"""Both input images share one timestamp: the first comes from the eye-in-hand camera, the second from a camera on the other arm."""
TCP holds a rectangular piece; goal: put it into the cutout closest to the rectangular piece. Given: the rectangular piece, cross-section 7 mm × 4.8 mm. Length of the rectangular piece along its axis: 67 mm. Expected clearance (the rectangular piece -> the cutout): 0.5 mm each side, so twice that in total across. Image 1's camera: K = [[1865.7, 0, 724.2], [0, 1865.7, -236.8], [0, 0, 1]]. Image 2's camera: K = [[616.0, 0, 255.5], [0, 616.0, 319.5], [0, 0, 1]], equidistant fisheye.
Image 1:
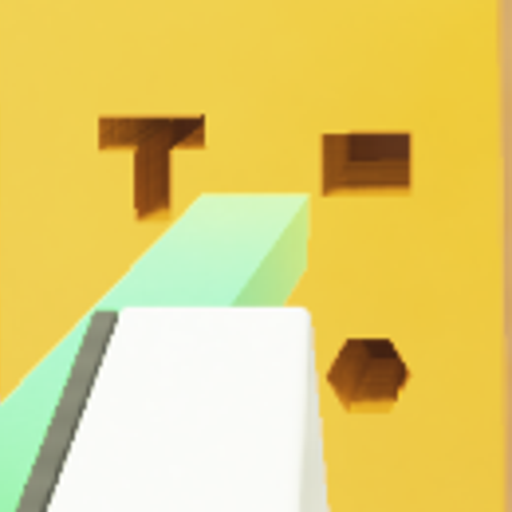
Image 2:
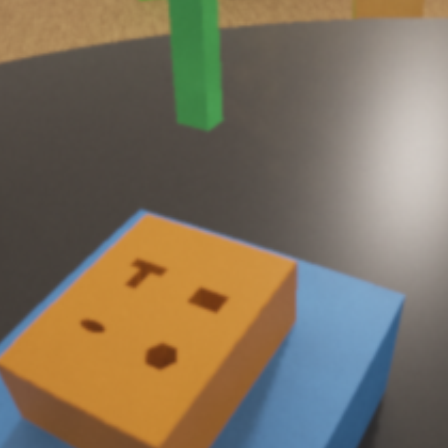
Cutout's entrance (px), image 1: [366, 164]
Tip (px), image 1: [255, 230]
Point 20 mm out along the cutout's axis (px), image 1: [327, 218]
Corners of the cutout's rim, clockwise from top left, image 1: [320, 133], [410, 131], [411, 195], [321, 197]
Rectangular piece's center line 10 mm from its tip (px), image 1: [224, 270]
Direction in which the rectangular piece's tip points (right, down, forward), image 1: [-0.06, 0.01, 1.00]
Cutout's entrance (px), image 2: [208, 299]
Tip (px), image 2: [199, 121]
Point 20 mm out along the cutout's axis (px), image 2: [200, 229]
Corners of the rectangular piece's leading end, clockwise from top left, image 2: [177, 122], [191, 112], [222, 120], [208, 130]
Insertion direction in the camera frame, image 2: [0.03, 0.69, 0.72]
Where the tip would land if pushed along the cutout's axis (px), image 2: [215, 286]
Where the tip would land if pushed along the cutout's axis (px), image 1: [355, 113]
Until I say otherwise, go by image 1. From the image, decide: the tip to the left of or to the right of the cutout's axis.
Left
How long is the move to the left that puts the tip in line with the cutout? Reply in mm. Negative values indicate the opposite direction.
-1
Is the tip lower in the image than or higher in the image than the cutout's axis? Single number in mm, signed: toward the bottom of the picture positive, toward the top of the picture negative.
-5
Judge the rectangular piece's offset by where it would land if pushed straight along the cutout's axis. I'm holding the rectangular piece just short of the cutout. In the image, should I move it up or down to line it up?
down
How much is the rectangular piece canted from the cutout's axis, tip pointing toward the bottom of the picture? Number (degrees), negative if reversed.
0
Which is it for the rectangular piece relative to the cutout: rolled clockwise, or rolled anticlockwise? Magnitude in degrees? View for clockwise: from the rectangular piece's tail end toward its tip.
2° clockwise
